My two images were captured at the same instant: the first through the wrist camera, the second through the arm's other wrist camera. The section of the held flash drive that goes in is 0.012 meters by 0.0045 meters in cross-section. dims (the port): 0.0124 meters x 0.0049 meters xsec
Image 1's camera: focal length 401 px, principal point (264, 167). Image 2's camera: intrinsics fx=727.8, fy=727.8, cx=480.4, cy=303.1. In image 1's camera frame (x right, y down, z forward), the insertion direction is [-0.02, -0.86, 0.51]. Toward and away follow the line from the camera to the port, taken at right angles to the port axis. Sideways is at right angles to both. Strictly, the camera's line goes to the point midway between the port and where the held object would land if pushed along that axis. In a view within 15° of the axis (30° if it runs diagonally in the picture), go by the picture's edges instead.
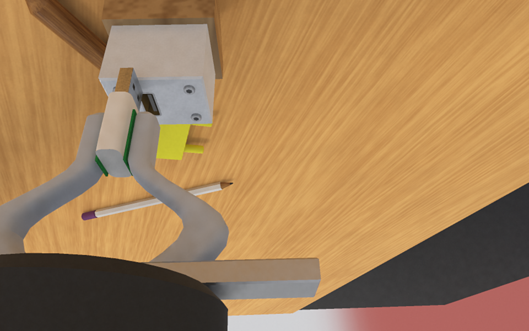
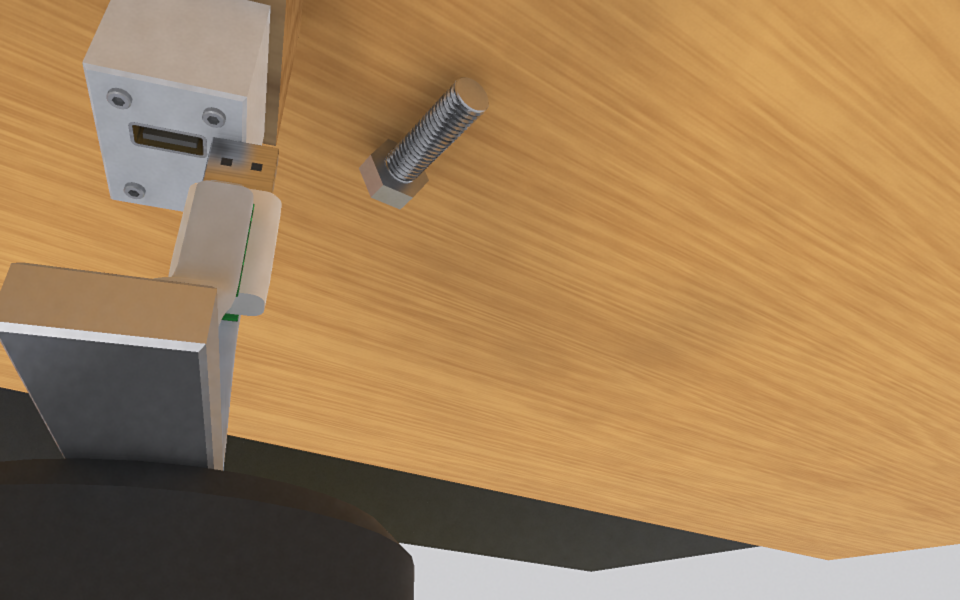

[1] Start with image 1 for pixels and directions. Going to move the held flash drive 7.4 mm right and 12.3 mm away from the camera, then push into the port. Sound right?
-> Yes. It's already straight, so go ahead.
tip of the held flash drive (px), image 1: (131, 80)
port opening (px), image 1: (149, 104)
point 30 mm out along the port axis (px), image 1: (138, 175)
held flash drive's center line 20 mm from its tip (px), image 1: (122, 126)
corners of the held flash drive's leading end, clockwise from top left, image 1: (119, 67), (133, 67), (143, 92), (130, 92)
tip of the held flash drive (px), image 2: (246, 150)
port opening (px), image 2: (168, 140)
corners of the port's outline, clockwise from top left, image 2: (131, 124), (202, 137), (203, 156), (134, 143)
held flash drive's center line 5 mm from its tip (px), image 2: (242, 169)
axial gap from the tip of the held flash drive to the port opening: 0.9 mm
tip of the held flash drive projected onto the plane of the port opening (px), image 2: (246, 146)
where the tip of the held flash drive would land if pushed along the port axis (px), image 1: (132, 78)
